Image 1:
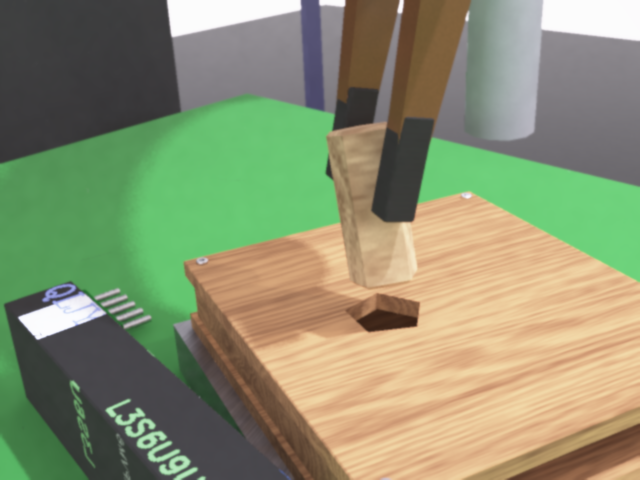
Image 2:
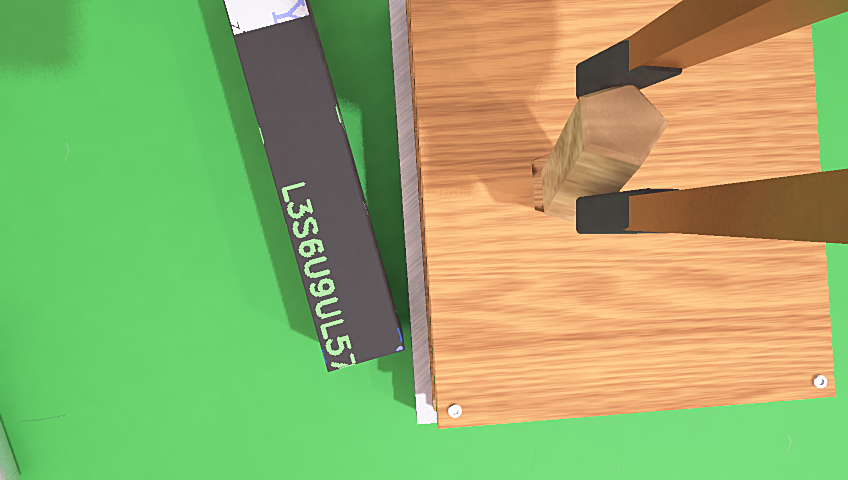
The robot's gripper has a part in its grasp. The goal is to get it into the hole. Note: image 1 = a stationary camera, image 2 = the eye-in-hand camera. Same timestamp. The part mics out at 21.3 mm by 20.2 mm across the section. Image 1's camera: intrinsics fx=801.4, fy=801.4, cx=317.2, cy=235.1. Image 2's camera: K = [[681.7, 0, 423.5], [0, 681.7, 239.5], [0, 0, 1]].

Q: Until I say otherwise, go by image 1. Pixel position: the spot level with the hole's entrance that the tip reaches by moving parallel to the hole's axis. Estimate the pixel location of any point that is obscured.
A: (386, 319)

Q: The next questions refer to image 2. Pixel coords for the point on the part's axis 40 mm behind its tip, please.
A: (612, 134)

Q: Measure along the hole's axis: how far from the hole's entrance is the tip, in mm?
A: 13.9 mm

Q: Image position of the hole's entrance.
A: (566, 183)

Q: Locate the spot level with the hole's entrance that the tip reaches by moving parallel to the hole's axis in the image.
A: (560, 196)

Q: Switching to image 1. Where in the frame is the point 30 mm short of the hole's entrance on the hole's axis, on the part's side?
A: (384, 226)

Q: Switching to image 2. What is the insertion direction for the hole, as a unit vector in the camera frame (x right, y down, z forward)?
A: [-0.05, 0.00, 1.00]

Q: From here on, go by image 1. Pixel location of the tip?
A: (385, 280)

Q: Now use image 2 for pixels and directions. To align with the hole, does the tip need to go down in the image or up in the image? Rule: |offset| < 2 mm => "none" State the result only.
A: Up

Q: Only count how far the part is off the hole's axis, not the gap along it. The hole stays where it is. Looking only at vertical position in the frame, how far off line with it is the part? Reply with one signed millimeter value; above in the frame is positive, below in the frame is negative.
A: -4.2 mm

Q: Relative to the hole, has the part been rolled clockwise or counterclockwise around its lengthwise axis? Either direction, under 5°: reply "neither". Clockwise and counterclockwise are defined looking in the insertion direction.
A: neither

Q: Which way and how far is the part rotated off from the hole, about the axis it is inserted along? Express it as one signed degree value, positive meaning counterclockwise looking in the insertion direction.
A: -4°

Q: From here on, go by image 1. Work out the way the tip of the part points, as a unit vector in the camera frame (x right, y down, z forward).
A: [0.17, 0.97, 0.17]

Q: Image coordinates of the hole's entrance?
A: (385, 312)

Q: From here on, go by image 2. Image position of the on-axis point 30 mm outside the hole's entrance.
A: (595, 174)

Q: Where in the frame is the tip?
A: (572, 193)

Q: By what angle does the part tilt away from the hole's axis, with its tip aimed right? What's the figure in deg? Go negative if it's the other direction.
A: 1

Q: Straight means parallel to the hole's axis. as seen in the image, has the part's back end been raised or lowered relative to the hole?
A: it's been raised.

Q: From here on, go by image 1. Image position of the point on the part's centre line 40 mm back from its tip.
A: (365, 151)
